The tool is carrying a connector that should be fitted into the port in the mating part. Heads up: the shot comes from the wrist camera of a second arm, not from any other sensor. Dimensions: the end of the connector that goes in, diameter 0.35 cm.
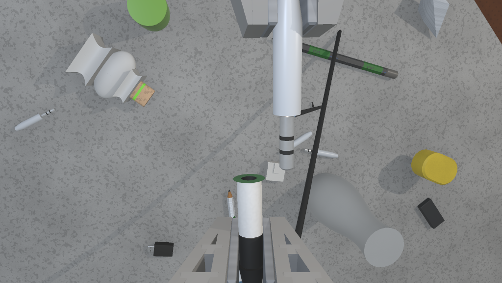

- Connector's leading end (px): [286, 168]
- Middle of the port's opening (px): [249, 178]
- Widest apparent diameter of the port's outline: 16 px
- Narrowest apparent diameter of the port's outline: 4 px
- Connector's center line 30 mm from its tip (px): [287, 44]
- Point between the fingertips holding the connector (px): [286, 31]
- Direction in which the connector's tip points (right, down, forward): [0.02, 0.97, 0.25]
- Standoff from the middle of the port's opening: 0.29 cm
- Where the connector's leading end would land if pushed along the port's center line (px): [286, 179]
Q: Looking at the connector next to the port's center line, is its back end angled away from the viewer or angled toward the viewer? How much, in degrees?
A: Toward, 5°
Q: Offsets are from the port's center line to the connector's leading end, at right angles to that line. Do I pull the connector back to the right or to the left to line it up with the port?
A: left
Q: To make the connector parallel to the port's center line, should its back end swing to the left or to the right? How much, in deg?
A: Left, 1°
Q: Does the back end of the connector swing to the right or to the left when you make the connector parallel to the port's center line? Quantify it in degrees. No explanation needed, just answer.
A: Left, 1°
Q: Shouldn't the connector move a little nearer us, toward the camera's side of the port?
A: No
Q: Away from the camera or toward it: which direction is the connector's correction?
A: Away from the camera.
